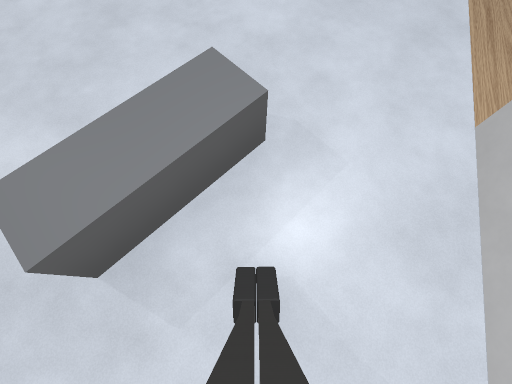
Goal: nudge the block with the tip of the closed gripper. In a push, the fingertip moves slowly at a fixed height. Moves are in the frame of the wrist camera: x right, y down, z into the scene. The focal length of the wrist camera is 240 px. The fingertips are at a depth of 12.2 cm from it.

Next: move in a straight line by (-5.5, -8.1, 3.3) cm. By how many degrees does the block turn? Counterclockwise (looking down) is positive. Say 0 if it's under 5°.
41

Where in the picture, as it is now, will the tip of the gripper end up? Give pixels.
(171, 134)

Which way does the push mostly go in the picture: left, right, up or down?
up
